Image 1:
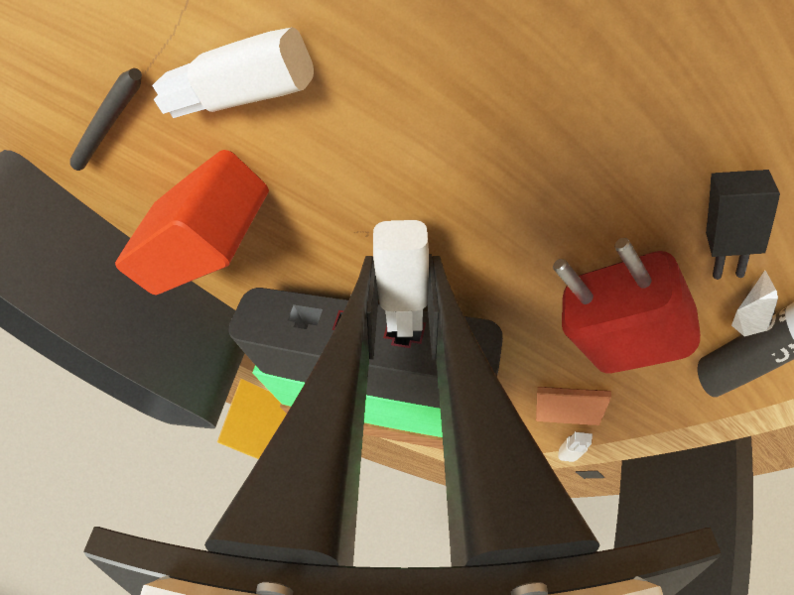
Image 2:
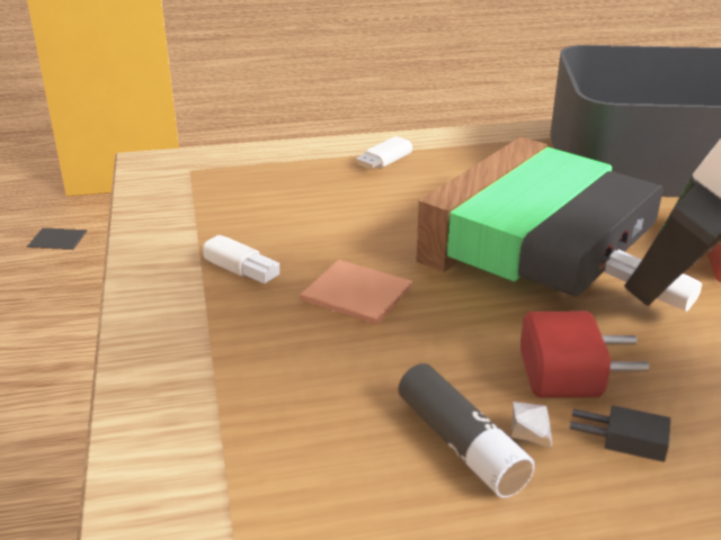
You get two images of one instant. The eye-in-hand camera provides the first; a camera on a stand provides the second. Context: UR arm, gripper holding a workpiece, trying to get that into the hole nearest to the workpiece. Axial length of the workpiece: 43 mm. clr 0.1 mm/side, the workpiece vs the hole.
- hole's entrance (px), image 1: [404, 330]
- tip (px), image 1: [404, 323]
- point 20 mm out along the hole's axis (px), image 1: [398, 298]
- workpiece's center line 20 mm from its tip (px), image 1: [403, 287]
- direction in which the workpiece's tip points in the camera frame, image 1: [0.04, 0.59, 0.81]
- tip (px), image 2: [611, 261]
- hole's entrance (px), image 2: [606, 257]
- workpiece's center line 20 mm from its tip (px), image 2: [648, 277]
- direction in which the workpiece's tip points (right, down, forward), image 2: [-0.75, -0.40, 0.53]
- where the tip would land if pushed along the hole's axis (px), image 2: [606, 259]
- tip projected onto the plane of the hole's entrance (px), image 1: [405, 327]
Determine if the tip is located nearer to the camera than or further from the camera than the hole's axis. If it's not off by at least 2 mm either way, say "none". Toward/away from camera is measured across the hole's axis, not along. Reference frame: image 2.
none
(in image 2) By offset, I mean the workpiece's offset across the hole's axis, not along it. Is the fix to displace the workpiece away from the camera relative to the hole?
No
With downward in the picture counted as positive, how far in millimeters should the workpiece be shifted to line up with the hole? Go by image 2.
-1.2 mm
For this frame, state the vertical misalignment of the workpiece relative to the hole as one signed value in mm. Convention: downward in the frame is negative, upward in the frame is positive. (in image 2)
-1.2 mm
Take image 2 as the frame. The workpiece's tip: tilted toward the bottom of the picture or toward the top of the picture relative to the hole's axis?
up
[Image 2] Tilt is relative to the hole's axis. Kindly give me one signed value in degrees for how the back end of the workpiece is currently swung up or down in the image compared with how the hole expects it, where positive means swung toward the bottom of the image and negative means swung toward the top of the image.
+4°
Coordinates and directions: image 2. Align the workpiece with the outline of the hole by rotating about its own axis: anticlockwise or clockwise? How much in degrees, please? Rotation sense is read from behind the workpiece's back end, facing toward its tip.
14° clockwise
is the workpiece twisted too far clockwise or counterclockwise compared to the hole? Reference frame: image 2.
counterclockwise
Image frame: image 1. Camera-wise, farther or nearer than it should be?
Farther
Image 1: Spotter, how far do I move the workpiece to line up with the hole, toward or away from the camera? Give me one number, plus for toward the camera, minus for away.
+1.2 mm
